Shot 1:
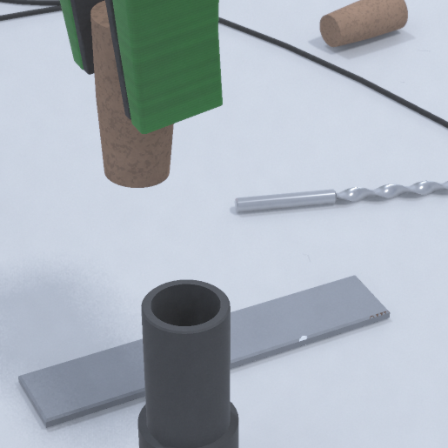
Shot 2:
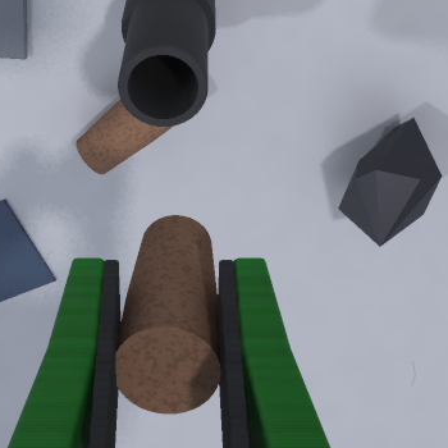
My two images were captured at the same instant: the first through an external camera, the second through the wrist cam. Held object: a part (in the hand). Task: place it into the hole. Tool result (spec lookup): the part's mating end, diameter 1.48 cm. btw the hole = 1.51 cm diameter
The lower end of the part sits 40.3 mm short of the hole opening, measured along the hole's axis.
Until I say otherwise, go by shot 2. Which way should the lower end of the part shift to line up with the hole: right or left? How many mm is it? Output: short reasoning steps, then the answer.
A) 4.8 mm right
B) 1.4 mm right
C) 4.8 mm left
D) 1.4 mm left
Tip at (176, 245), hole at (162, 87)
Gap along the axis ≈ 40.3 mm
Pushed straight in, it lands at (181, 137)
Its miss has a component of 22.3 px right
Scale that way ≈ 4.66 px/mm
Offset = 22.3 / 4.66 = 4.8 mm
=> C

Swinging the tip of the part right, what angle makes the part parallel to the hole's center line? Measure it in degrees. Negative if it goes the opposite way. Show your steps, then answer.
Tip at (176, 245)
30 mm back along its center line: (167, 357)
If it were straight, that would be at (171, 363)
The difference has a component of 4.1 px left
At about 6.76 px/mm, that's 4.1 / 6.76 = 0.6 mm
Its rear end leans asin(0.6 / 30) = 1° that way, so its tip points right
=> -1

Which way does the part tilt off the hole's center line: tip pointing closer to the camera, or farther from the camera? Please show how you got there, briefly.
Tip at (176, 245)
30 mm back along its center line: (167, 357)
If it were straight, that would be at (171, 363)
The difference has a component of 6.0 px closer to the camera
At about 5.3 px/mm, that's 6.0 / 5.3 = 1.1 mm
Its rear end leans asin(1.1 / 30) = 2° that way, so its tip points farther from the camera
=> Farther

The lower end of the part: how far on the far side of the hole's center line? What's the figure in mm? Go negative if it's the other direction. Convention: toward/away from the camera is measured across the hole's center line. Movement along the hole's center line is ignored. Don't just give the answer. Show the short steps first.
Shot 2: tip at (176, 245), hole at (162, 87)
Shot 1: tip at (137, 171), hole at (185, 304)
Let g be the gap along the axis, d the offset away from shot 2's camera, and s the offset to the right in shot 2
s ≈ 4.8 mm
In shot 2 it looks 27.7 mm out along the axis: 0.43 g + 0.9 d - 0.03 s = 27.7
In shot 1 it looks 26.3 mm out along the axis: 0.79 g - 0.24 d - 0.56 s = 26.3
Solving: g = 40.3 mm, d = 11.7 mm
=> 11.7

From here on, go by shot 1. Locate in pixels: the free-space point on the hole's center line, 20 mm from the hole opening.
(184, 229)

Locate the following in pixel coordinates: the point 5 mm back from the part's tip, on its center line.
(136, 149)

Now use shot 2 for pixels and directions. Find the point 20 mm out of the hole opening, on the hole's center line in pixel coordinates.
(158, 131)

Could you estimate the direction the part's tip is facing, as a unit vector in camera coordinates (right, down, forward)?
[0.05, -0.37, 0.93]

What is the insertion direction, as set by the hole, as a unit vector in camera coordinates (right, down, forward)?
[0.03, -0.41, 0.91]

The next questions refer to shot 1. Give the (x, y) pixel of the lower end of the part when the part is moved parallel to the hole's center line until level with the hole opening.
(144, 331)
